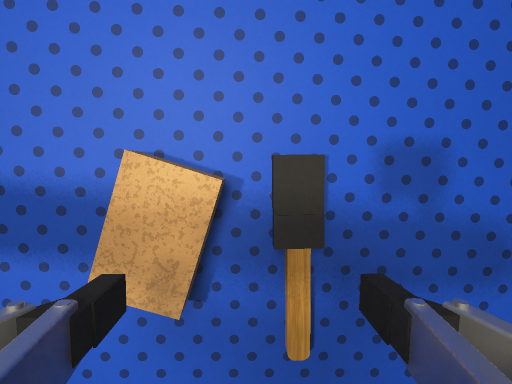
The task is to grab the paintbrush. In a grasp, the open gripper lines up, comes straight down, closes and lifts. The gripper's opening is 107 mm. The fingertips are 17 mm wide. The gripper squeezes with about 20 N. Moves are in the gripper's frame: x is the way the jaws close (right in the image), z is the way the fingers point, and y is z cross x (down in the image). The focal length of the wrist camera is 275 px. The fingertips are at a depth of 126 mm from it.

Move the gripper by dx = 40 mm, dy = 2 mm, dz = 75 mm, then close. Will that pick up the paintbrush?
No.

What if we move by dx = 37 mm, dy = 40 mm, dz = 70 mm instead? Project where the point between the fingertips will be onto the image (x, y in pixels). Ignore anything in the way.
(295, 300)

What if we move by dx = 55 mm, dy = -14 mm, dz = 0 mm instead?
(363, 261)

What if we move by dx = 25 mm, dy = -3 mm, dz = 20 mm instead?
(292, 268)

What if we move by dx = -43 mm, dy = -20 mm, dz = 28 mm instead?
(166, 233)

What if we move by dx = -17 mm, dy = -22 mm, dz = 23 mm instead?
(212, 232)

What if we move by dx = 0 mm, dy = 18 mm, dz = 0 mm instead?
(244, 329)
